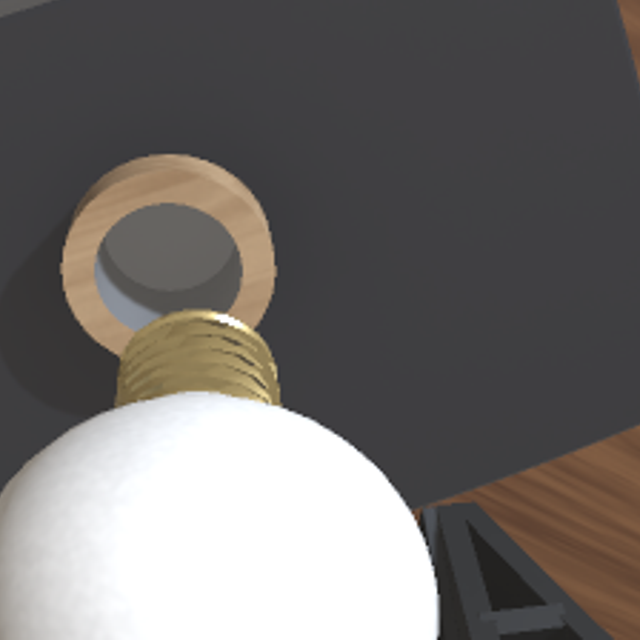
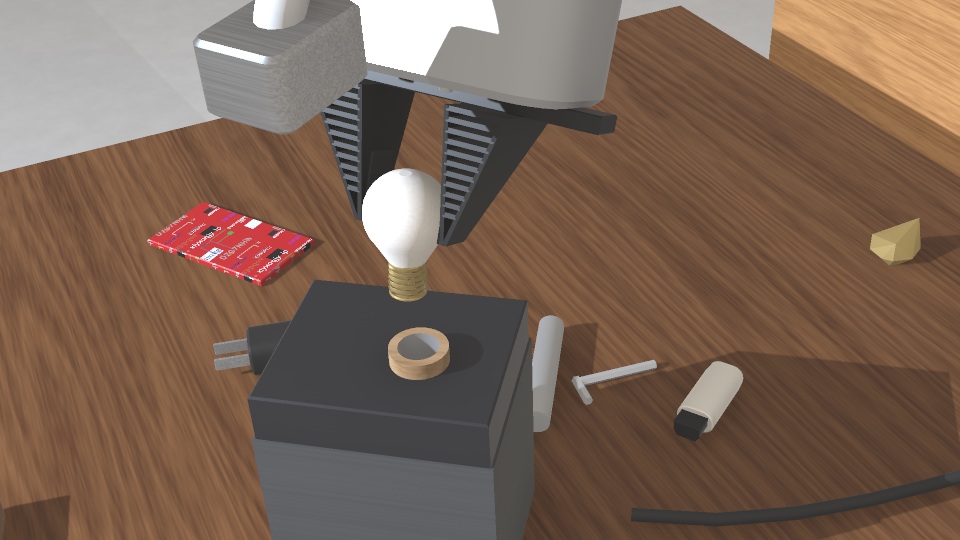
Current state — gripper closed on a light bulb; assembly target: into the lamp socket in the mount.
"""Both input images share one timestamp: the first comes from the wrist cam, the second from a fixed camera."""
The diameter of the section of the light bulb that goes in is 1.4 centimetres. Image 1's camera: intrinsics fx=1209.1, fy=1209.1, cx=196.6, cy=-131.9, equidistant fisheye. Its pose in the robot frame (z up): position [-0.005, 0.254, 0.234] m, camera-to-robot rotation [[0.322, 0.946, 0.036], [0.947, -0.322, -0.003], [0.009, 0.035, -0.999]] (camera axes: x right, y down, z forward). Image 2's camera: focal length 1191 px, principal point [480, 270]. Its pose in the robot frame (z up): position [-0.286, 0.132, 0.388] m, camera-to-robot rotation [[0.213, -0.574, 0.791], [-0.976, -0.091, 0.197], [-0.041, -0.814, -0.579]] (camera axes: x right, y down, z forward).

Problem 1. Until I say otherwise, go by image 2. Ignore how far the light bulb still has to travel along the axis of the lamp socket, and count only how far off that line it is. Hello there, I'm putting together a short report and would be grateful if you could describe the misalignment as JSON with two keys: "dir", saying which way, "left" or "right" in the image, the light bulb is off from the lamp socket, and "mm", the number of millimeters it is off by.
{"dir": "left", "mm": 1.9}
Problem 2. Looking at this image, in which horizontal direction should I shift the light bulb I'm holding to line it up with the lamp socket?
To the right.
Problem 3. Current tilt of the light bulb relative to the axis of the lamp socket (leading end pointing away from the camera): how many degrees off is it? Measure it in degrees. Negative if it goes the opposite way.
-4
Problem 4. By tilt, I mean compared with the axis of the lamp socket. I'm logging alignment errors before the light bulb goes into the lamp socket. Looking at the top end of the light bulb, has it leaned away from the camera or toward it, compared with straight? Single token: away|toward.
away
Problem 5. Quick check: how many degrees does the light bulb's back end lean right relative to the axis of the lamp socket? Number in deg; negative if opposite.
4
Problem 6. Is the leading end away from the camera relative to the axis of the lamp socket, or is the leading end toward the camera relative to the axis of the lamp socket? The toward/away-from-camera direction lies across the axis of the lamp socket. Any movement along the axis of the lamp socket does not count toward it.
Away
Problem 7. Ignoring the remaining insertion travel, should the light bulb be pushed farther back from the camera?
No.
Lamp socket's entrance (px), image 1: [168, 272]
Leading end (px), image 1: [197, 373]
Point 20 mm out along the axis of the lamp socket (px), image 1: [165, 351]
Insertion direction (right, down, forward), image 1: [-0.01, -0.04, 1.00]
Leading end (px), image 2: [408, 292]
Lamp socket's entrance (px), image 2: [418, 346]
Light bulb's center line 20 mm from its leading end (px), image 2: [407, 243]
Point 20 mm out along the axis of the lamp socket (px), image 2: [414, 302]
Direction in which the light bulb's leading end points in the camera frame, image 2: [-0.01, 0.86, 0.51]
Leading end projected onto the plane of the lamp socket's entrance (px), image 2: [412, 343]
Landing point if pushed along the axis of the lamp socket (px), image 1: [195, 277]
